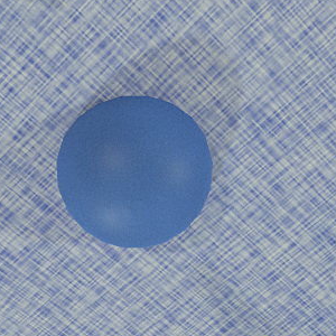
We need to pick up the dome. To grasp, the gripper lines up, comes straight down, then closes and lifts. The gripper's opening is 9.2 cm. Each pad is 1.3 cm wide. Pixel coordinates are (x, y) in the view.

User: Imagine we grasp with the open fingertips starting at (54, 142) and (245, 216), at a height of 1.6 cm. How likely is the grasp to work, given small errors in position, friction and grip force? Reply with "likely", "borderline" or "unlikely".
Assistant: borderline
